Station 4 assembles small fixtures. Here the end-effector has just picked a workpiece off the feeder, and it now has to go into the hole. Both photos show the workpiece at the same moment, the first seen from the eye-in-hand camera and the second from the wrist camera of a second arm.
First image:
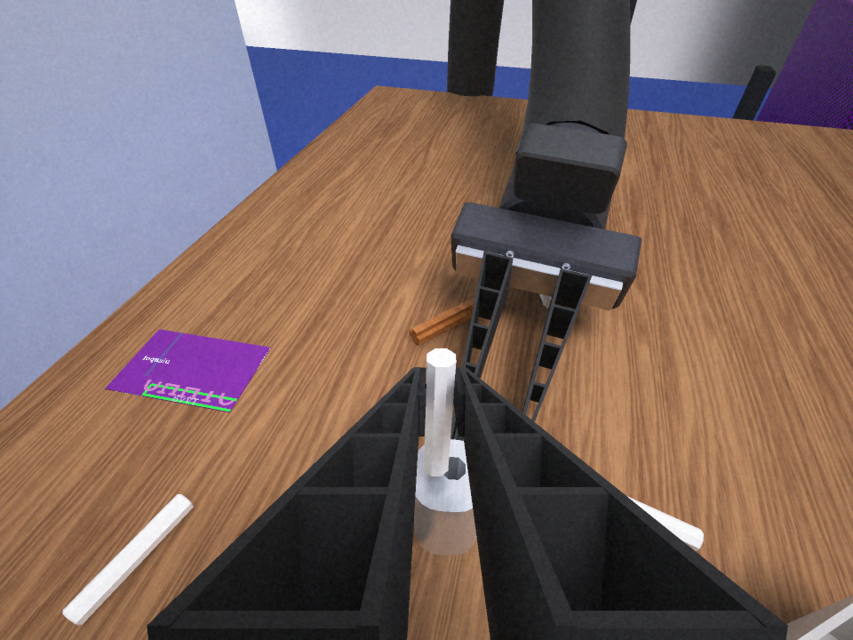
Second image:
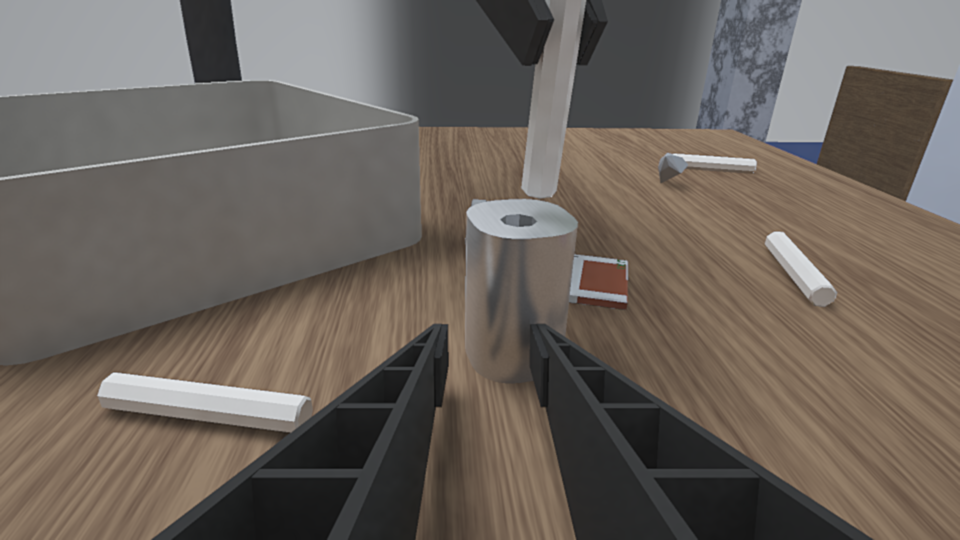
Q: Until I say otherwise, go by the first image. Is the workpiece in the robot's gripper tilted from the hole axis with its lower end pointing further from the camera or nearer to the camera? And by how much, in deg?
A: nearer, 9.3 degrees

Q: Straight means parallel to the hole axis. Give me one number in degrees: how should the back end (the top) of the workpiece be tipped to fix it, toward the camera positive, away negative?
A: +9.3°

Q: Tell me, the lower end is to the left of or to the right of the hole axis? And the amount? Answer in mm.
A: left, 7.4 mm

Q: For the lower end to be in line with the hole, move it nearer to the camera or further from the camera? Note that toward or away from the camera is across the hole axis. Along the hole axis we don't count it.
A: further

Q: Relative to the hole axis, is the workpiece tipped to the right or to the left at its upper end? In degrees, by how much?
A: right, 0.6 degrees
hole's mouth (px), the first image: (453, 468)
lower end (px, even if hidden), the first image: (436, 467)
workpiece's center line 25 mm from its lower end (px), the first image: (438, 425)
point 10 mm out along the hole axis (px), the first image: (454, 456)
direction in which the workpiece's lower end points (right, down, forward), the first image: [-0.03, 0.82, 0.57]
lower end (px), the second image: (538, 191)
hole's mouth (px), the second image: (518, 220)
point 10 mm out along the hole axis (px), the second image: (520, 187)
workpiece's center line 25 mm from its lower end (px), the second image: (549, 109)
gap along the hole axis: 7.2 mm
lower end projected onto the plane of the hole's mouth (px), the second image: (536, 214)
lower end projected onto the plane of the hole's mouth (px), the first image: (435, 475)

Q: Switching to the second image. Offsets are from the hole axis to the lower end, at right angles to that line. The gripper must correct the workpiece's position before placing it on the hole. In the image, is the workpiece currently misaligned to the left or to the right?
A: To the right

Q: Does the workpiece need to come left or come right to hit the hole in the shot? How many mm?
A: Left, 5.4 mm
